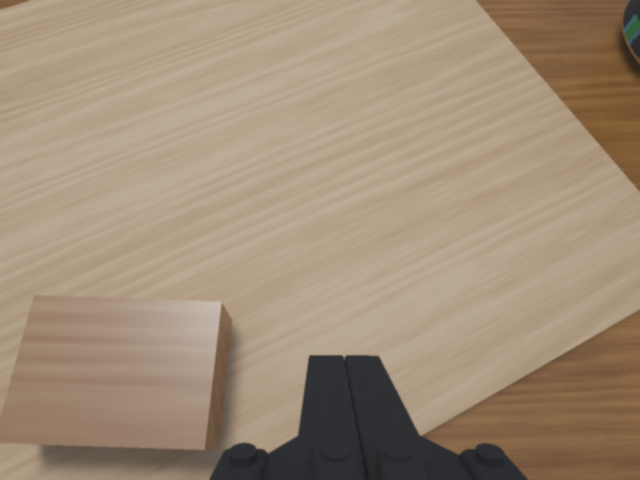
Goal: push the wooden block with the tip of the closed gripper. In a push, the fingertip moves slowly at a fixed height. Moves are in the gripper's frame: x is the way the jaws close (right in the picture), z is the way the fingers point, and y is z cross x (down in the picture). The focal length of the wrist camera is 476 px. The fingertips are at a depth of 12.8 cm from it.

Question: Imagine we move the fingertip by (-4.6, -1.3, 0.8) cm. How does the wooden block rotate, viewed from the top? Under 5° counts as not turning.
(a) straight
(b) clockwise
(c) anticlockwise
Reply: c

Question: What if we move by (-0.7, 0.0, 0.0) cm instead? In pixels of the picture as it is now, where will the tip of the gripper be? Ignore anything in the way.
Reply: (318, 380)
